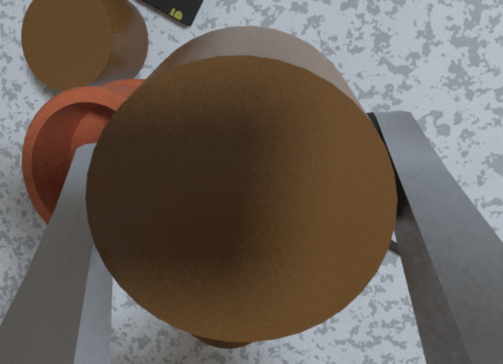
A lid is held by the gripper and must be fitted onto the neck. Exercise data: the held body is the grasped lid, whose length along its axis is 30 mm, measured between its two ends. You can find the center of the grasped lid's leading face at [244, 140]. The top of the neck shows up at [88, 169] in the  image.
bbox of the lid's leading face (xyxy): [134, 25, 359, 241]
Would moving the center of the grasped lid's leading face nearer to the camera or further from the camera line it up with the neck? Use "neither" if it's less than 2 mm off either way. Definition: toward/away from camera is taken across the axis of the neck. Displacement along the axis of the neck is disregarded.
further
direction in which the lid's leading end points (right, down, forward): [0.13, -0.35, 0.93]
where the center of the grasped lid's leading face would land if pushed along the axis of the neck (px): [256, 136]
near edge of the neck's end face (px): [156, 149]
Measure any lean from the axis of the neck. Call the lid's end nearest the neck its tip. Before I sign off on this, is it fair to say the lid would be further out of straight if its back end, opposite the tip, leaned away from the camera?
No
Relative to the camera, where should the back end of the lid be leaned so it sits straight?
Away from the camera
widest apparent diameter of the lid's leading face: 225 px
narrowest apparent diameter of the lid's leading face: 215 px
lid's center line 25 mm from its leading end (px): [237, 196]
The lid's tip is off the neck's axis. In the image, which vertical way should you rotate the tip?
Down
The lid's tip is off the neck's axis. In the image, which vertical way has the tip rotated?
Up
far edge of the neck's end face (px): [26, 187]
